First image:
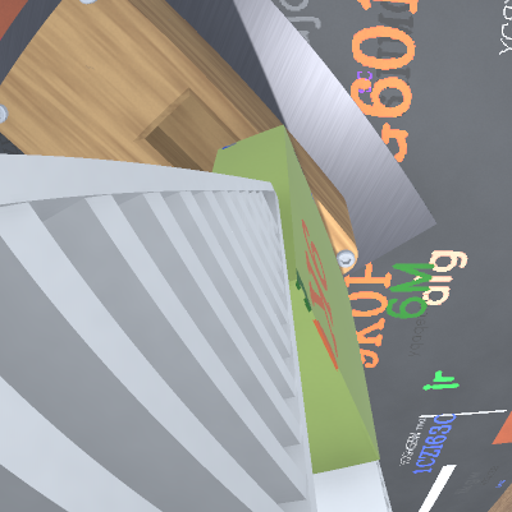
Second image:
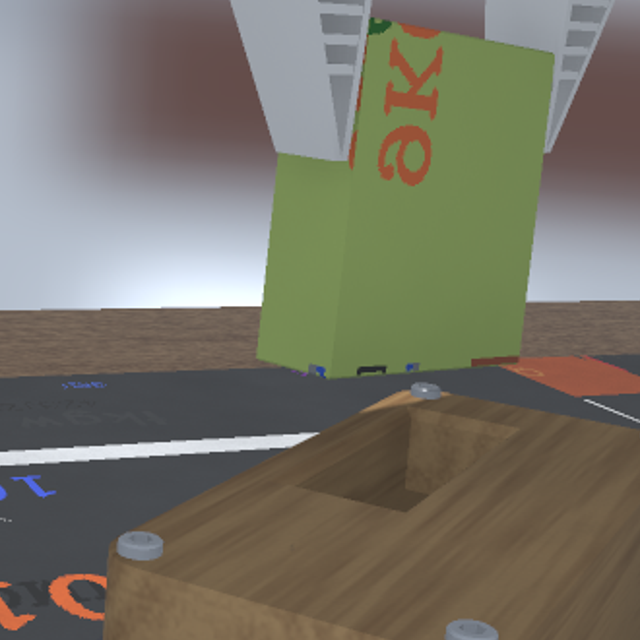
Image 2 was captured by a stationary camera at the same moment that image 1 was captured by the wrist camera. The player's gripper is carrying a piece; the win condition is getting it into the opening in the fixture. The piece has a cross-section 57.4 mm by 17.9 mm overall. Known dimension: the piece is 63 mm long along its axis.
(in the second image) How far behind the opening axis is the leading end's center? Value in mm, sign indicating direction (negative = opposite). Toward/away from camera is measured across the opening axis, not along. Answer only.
18.0

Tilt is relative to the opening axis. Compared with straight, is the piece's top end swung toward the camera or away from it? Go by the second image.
The top end is swung away from the camera.

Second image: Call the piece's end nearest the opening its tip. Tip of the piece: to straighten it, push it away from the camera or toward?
Away

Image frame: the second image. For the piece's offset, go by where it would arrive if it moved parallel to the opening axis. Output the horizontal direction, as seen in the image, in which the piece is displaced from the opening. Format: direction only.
left

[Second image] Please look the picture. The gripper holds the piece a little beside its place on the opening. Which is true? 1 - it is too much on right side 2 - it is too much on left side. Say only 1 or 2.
2

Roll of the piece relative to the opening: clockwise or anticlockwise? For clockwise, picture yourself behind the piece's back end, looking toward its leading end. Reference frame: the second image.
Clockwise

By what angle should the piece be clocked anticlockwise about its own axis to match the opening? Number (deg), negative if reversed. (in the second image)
18
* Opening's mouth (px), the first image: (232, 186)
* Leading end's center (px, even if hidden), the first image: (289, 222)
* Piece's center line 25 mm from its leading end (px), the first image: (294, 277)
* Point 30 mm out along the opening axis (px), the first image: (219, 236)
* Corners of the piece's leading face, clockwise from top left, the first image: (220, 149), (282, 125), (344, 283), (295, 298)
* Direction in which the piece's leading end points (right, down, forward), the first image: [-0.05, -0.74, 0.67]
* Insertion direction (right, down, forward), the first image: [-0.01, -0.71, 0.70]
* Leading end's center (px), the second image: (393, 362)
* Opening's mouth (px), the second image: (406, 452)
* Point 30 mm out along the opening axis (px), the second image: (421, 288)
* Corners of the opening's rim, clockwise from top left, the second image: (286, 480), (412, 409), (507, 428), (398, 506)
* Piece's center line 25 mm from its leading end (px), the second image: (408, 232)
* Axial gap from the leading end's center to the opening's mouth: 12.2 mm
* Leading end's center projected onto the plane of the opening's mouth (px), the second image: (388, 424)
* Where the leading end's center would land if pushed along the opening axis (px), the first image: (289, 204)

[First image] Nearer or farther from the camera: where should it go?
nearer

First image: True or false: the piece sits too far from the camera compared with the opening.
True
